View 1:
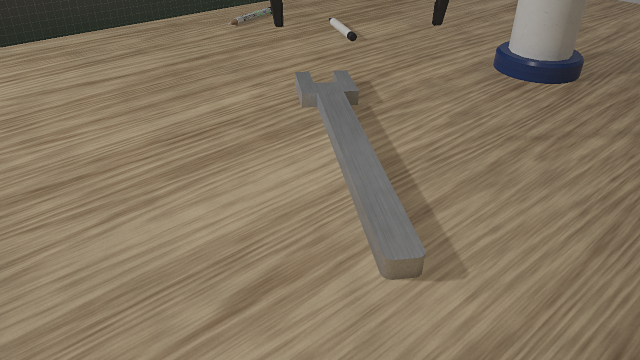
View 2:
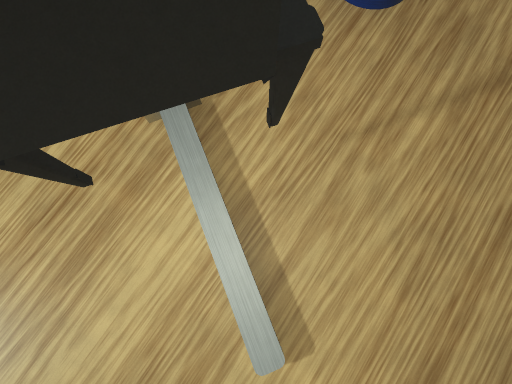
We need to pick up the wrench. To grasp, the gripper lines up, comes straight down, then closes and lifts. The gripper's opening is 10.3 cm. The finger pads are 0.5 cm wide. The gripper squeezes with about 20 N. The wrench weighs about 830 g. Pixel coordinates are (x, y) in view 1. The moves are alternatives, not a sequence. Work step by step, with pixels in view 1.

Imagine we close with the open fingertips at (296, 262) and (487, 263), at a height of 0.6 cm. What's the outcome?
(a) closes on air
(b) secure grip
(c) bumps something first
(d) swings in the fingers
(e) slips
Way in: clear.
The fingers overlap it by 0.8 cm from their tips.
Width at the pads: 2.3 cm
Once gripped, the pads press on it head-on.
Weight: about 830 g
Center of mass: (346, 136), 14.9 cm horizontally from the middle of where it's gripped
That's more twist than the pads can resist.
Answer: d

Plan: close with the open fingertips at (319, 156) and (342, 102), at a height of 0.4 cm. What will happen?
Way in: a finger hits the wrench at (340, 92).
Answer: A finger hits the wrench on the way in.
